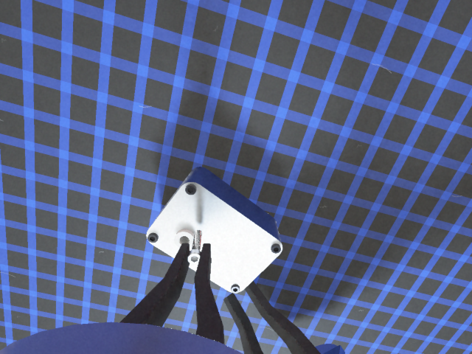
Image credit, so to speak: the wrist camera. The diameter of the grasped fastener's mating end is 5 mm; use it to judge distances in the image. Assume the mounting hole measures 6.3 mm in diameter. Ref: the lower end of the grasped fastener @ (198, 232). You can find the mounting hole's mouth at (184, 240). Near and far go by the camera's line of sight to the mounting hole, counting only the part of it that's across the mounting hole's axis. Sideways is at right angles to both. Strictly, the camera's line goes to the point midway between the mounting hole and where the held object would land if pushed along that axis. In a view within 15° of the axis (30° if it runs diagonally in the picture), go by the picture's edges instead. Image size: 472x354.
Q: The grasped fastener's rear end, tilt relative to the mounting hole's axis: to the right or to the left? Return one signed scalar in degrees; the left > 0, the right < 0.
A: -4.7
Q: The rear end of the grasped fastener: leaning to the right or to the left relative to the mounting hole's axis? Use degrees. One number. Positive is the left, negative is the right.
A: -4.7
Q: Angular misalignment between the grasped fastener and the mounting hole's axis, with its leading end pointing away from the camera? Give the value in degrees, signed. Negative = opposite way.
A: +1.9
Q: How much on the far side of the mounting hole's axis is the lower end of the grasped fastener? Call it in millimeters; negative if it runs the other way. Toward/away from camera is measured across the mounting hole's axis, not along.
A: -9
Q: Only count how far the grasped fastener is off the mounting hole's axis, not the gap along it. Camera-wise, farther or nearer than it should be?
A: Nearer
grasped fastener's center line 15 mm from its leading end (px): (196, 247)
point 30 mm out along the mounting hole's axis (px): (170, 274)
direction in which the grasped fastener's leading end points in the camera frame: [-0.09, -0.34, 0.94]
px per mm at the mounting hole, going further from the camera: 1.3
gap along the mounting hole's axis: 0 mm
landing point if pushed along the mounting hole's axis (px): (198, 232)
